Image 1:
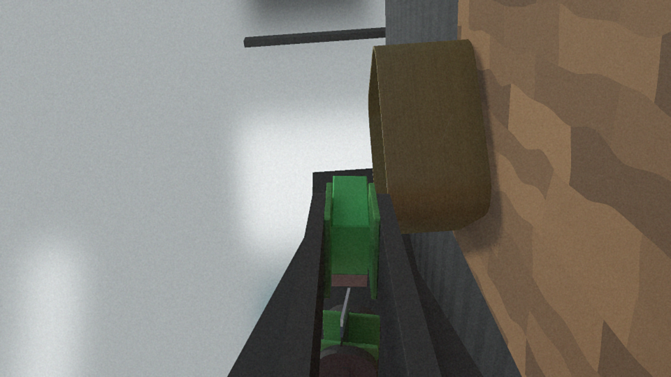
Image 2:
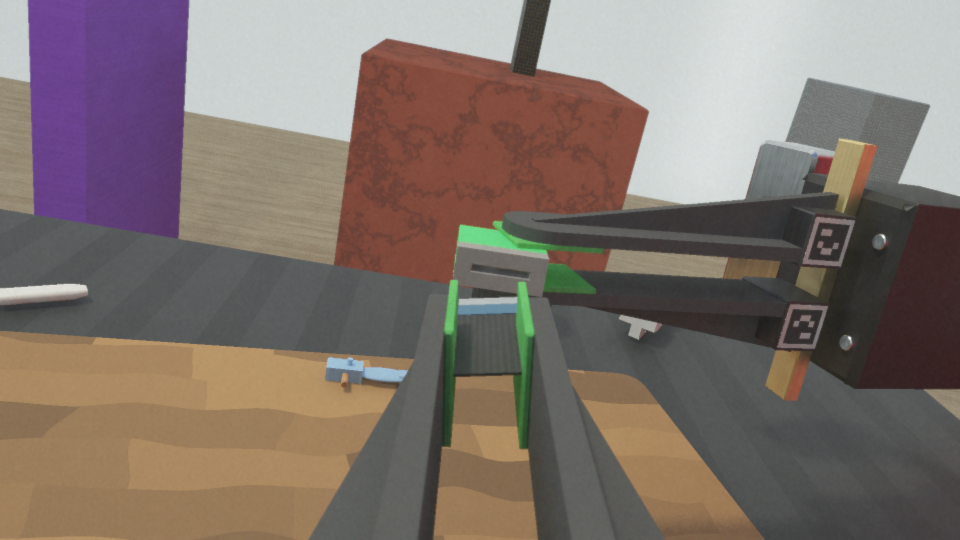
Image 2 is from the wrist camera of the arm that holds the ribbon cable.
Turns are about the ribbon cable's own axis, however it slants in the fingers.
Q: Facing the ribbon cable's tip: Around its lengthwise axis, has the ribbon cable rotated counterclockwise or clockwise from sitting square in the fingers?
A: clockwise
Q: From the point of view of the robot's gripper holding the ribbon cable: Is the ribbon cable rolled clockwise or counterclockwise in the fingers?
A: counterclockwise
